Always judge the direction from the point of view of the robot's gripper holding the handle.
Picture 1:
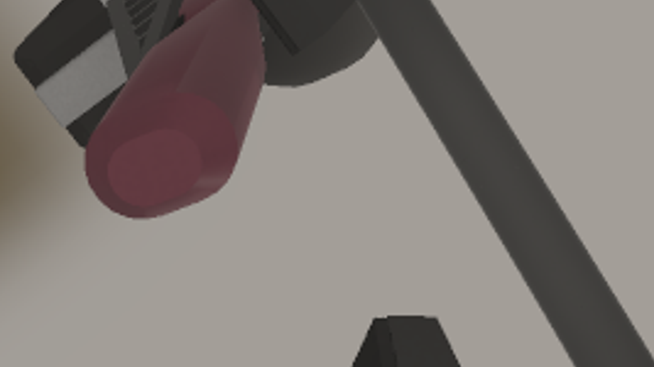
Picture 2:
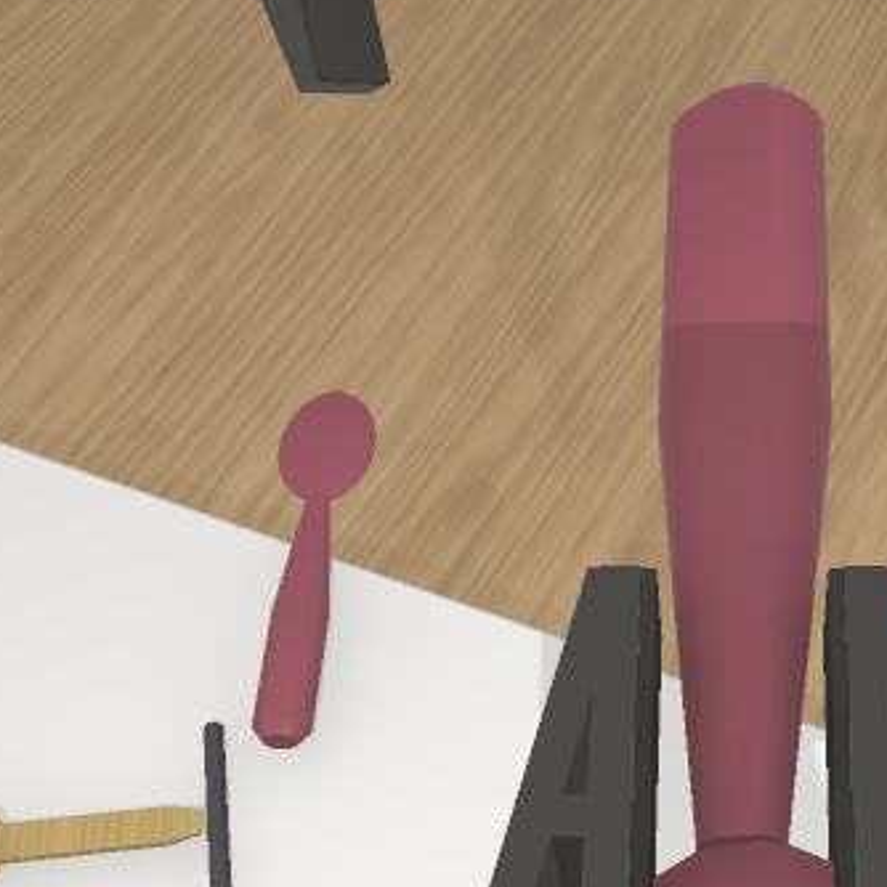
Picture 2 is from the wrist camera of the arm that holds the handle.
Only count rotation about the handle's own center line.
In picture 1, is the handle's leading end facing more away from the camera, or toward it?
Toward
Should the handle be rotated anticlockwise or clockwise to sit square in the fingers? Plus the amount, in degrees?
14 degrees clockwise
